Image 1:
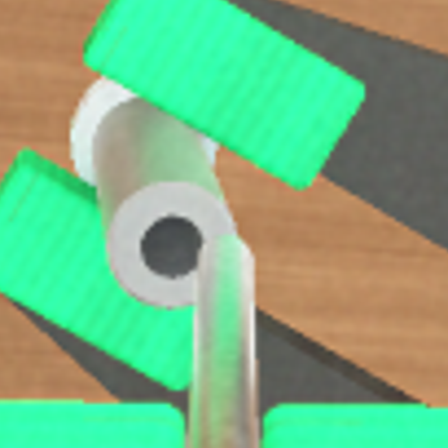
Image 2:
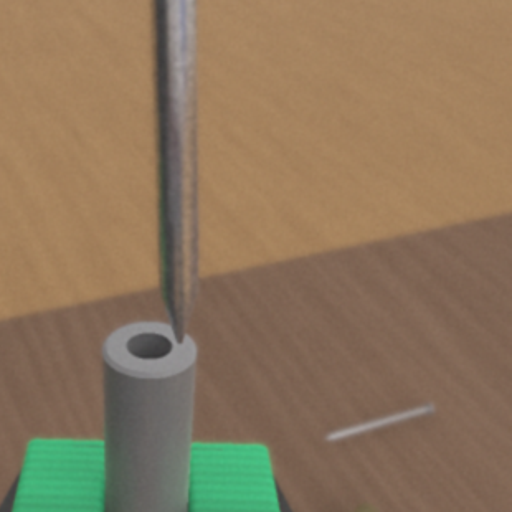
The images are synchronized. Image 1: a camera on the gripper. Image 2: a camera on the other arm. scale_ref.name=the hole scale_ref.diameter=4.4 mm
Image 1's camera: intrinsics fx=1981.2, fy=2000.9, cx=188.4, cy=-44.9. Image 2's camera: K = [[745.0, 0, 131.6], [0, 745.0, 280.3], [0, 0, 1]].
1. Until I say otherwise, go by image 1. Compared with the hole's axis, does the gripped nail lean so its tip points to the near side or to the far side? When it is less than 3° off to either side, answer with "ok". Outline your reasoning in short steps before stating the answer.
If it were straight, the gripped nail would be seen about 17° from end-on
It's seen about 16° from end-on
Its back end leans 17 - 16 = 1° to the near side, so its tip points to the far side
Answer: ok
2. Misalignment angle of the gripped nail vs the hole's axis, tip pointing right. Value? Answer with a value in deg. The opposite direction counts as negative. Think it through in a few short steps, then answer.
Tip at (224, 237)
30 mm back along its center line: (223, 396)
If it were straight, that would be at (284, 398)
The difference has a component of 57.4 px left
At about 18.81 px/mm, that's 57.4 / 18.81 = 3.1 mm
Its back end leans asin(3.1 / 30) = 6° that way, so its tip points right
Answer: 6
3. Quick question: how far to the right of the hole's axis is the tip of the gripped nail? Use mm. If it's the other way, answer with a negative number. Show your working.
Tip at (224, 237), hole at (172, 247)
Gap along the axis ≈ 2.1 mm
Pushed straight in, it lands at (221, 229)
Its miss has a component of 52.3 px right
Scale that way ≈ 14.47 px/mm
Offset = 52.3 / 14.47 = 3.6 mm
Answer: 3.6
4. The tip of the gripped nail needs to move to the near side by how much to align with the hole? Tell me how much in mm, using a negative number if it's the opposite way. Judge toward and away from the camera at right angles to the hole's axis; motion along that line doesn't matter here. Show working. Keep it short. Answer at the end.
Image 1: tip at (224, 237), hole at (172, 247)
Image 2: tip at (179, 342), hole at (149, 345)
Let g be the gap along the axis, d the offset away from image 1's camera, and s the offset to the right in image 1
s ≈ 3.6 mm
In image 1 it looks 0.4 mm out along the axis: 0.3 g + 0.95 d - 0.04 s = 0.4
In image 2 it looks 0.4 mm out along the axis: 0.82 g - 0.43 d - 0.38 s = 0.4
Solving: g = 2.1 mm, d = -0.1 mm
Answer: -0.1
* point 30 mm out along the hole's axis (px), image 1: (216, 408)
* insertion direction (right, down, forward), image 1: [-0.09, -0.14, 0.99]
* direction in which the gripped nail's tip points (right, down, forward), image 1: [0.02, -0.14, 0.99]
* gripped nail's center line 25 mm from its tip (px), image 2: (174, 61)
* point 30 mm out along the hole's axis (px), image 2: (156, 20)
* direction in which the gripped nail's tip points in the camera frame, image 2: [0.04, 0.91, 0.42]
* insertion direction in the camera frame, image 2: [0.00, 0.86, 0.51]
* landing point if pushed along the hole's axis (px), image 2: (179, 360)
